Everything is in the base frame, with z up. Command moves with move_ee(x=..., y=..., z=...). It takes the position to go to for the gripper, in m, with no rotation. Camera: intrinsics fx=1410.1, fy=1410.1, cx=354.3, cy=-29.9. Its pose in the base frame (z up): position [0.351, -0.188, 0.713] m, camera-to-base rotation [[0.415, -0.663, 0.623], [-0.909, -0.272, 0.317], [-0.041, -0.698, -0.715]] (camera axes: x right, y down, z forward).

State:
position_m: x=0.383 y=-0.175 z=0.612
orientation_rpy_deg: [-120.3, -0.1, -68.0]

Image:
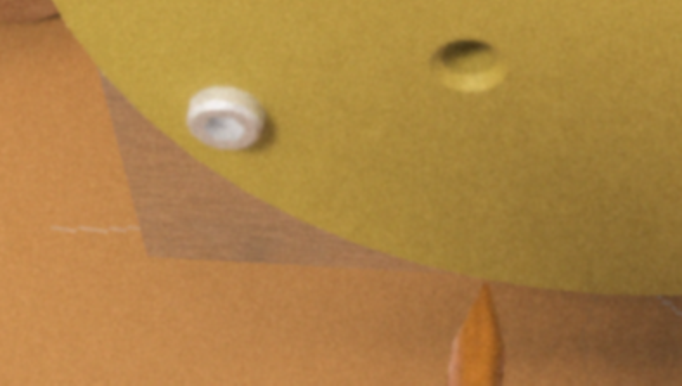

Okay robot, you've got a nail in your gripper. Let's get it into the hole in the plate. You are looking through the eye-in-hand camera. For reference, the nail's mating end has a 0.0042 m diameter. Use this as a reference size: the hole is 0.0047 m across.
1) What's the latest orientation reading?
[-120.3, -0.1, -68.0]
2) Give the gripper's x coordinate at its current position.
0.383
